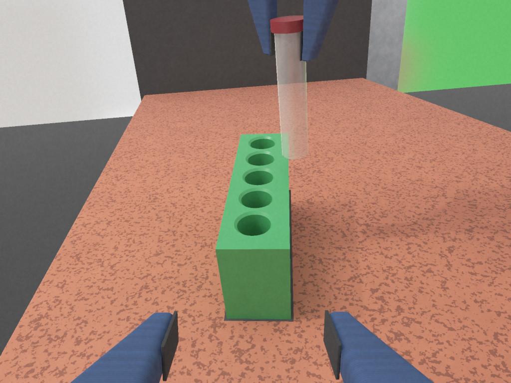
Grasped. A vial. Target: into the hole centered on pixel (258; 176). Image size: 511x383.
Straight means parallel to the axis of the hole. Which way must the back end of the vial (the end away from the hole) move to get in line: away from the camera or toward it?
Toward it
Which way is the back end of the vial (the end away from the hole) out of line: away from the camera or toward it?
Away from the camera
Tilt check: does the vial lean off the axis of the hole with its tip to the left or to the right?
Right
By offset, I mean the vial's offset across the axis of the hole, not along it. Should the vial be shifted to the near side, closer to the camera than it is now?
Yes
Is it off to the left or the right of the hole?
right
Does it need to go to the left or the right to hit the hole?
left
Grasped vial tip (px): (295, 154)
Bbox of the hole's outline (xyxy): [244, 168, 273, 183]
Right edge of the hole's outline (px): (273, 175)
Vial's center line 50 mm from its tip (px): (292, 91)
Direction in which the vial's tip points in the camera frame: [0.09, 0.84, 0.54]
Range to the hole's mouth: 29.2 cm
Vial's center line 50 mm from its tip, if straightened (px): (294, 92)
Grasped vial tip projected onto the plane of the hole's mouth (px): (295, 165)
